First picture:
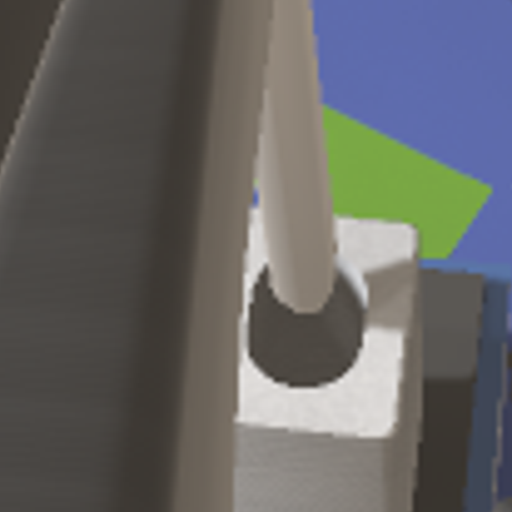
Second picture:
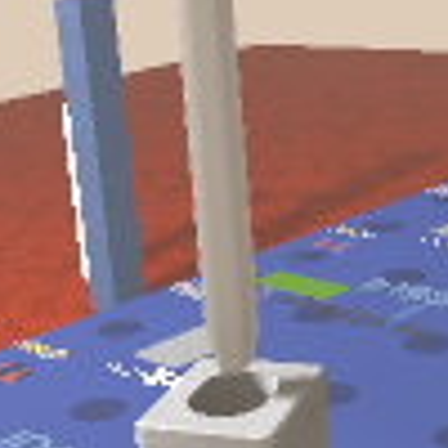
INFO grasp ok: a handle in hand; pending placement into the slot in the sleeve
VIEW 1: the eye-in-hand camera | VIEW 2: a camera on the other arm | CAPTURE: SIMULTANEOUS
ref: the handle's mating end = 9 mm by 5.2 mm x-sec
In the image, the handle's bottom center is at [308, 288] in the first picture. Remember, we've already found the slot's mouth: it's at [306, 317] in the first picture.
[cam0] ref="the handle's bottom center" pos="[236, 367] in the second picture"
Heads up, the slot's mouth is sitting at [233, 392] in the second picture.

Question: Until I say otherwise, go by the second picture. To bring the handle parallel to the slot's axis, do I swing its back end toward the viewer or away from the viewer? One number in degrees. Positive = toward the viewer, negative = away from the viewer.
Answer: 6
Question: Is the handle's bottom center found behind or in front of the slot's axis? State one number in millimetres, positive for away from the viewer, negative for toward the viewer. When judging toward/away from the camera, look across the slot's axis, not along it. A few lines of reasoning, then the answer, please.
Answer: The second picture: bottom at [236, 367], slot at [233, 392]
The first picture: bottom at [308, 288], slot at [306, 317]
Let g be the gap along the axis, d the offset away from the second picture's camera, and s the offset to the right in the second picture
s ≈ 0.6 mm
In the second picture it looks 3.1 mm out along the axis: 0.92 g + 0.4 d = 3.1
In the first picture it looks 2.6 mm out along the axis: 0.43 g + 0.89 d + 0.17 s = 2.6
Solving: g = 2.7 mm, d = 1.5 mm
Answer: 1.5
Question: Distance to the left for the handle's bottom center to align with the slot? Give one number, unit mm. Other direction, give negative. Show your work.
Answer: Bottom at [236, 367], slot at [233, 392]
Gap along the axis ≈ 2.8 mm
Pushed straight in, it lands at [238, 387]
Its miss has a component of 5.2 px to the right
Scale that way ≈ 8.14 px/mm
Offset = 5.2 / 8.14 = 0.6 mm
Answer: 0.6
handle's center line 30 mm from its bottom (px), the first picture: [281, 84]
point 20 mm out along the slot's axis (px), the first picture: [295, 211]
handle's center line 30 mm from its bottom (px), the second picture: [215, 121]
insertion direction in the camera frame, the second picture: [0.10, 0.94, 0.33]
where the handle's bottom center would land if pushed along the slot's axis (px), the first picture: [309, 301]
